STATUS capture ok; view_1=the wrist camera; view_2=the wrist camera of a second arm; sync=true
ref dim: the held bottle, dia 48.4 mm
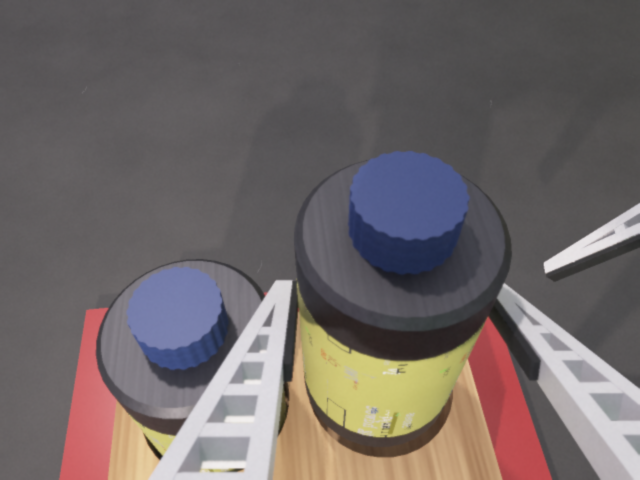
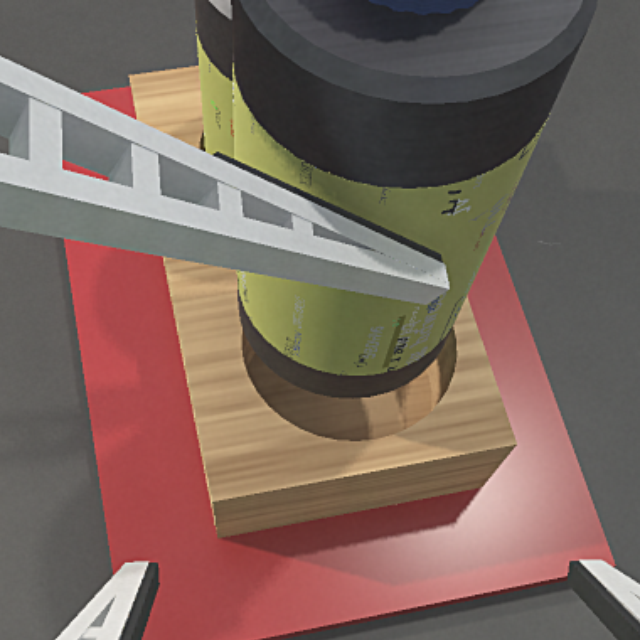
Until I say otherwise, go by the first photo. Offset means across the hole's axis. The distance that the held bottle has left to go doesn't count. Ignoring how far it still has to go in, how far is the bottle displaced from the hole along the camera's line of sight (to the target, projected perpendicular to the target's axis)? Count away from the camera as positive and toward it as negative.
-3 mm
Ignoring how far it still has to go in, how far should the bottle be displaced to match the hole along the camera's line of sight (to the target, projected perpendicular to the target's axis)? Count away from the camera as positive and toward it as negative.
+3 mm
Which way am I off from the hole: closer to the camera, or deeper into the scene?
Closer to the camera.
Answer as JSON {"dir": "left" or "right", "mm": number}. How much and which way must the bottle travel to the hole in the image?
{"dir": "right", "mm": 2}
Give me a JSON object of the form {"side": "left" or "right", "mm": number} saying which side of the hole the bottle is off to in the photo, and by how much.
{"side": "left", "mm": 2}
